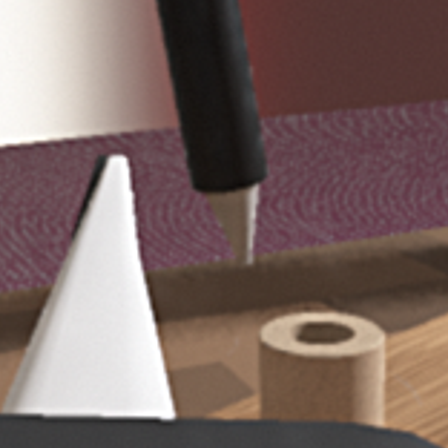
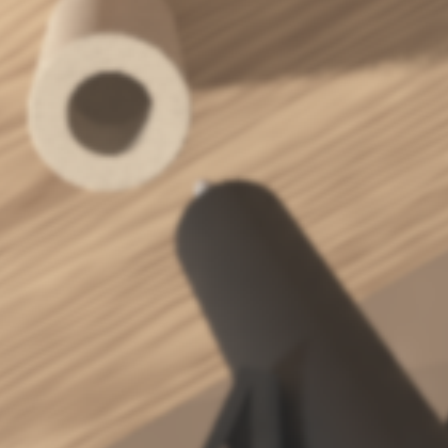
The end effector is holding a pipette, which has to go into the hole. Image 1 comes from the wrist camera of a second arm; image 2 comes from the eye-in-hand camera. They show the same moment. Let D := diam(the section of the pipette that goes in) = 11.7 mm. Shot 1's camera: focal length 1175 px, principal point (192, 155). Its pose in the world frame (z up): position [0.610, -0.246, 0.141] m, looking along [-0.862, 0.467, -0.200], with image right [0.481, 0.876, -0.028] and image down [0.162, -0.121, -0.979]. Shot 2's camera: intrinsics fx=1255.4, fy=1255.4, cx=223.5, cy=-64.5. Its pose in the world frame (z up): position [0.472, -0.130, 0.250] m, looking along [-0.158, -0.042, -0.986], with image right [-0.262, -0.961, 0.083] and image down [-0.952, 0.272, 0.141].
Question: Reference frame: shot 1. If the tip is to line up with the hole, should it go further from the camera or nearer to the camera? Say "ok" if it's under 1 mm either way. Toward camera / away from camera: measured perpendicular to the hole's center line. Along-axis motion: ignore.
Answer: nearer
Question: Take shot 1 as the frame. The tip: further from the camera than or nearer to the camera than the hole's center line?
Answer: further
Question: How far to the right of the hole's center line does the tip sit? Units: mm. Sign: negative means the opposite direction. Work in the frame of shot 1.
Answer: -15.6
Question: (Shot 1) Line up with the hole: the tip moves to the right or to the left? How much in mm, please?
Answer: right, 15.6 mm
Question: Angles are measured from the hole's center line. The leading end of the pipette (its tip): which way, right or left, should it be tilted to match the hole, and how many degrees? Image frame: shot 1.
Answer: Left, 9°
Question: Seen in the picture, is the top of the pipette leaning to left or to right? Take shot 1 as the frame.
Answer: left
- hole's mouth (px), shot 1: (321, 332)
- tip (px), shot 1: (245, 263)
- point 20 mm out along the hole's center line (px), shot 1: (320, 239)
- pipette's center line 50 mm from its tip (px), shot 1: (201, 27)
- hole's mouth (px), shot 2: (110, 113)
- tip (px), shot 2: (204, 186)
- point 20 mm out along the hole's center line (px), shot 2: (109, 152)
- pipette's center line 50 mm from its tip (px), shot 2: (300, 350)
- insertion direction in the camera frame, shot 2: [-0.08, -0.14, 0.99]
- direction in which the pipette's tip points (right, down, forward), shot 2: [-0.23, -0.18, 0.96]
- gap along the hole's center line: 14.2 mm
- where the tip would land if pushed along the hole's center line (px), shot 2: (198, 156)
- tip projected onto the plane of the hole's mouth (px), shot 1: (246, 328)
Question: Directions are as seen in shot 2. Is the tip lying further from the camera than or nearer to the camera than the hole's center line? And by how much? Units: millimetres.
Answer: further, 8.6 mm
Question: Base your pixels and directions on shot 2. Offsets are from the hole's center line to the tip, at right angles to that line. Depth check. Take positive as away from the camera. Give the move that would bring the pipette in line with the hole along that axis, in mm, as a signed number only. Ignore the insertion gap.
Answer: -8.6
